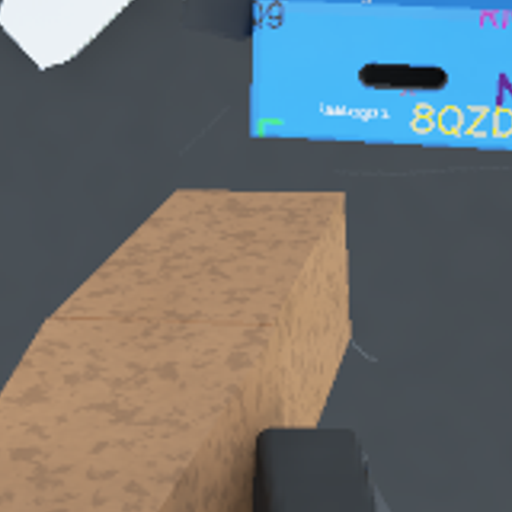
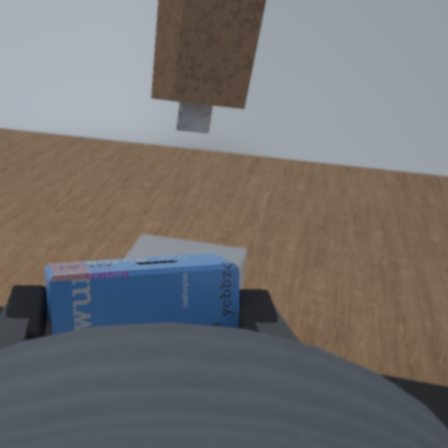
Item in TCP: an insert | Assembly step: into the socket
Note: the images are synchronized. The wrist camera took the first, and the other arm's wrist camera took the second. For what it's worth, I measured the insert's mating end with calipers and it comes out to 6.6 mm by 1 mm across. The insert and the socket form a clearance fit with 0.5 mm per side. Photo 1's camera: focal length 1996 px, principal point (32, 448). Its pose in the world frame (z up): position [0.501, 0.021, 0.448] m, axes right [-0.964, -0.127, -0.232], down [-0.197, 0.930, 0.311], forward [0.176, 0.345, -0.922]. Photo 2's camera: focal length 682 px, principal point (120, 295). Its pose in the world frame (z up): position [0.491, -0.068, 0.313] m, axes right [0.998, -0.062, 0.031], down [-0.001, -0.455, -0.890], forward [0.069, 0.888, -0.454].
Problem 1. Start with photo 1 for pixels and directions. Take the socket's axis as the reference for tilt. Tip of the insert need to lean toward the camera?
Yes
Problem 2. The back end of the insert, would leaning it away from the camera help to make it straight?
Yes
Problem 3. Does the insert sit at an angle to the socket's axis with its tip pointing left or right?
Right
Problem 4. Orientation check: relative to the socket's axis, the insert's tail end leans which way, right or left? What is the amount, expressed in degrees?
8° left
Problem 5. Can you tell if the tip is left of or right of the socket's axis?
Left
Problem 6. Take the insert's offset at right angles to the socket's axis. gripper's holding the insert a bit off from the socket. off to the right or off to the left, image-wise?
to the left
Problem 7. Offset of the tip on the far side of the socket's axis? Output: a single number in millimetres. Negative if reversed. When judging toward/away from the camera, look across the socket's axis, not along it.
6.5
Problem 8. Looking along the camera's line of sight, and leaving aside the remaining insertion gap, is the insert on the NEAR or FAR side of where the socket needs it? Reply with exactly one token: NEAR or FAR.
FAR
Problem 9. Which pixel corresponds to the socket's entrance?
(402, 77)
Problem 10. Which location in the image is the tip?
(277, 240)
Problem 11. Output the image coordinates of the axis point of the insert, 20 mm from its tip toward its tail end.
(216, 336)
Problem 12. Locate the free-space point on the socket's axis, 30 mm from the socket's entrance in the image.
(382, 221)
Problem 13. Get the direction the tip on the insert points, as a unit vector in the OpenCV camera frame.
[0.33, -0.45, 0.83]
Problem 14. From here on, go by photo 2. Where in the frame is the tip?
(192, 132)
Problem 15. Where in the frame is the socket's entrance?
(156, 262)
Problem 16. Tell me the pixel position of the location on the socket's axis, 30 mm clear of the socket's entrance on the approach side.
(152, 96)
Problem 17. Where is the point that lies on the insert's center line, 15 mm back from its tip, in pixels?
(203, 48)
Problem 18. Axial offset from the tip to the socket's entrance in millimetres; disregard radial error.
23.6 mm
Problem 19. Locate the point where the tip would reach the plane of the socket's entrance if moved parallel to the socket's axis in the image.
(194, 254)
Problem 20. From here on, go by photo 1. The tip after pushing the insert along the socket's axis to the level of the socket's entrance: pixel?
(304, 128)
